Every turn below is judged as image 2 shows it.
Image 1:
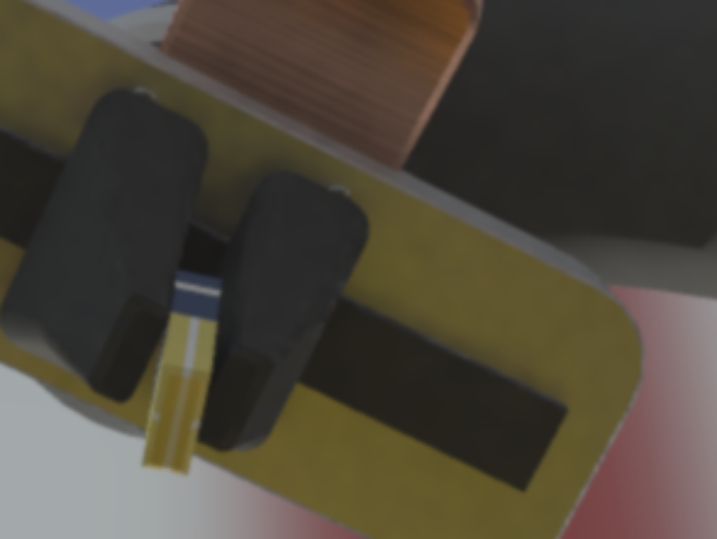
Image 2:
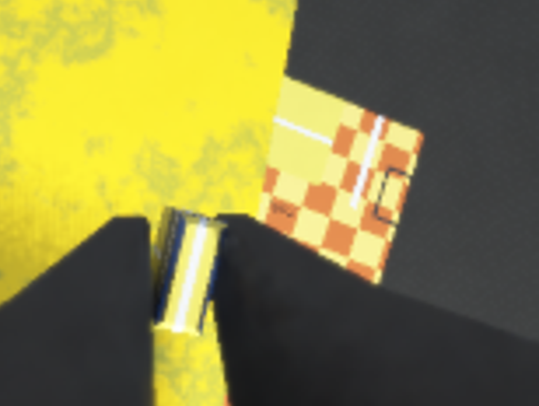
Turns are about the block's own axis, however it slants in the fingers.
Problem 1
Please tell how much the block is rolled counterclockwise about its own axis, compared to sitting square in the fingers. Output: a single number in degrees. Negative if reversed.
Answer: -13.9
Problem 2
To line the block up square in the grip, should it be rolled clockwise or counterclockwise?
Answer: Counterclockwise
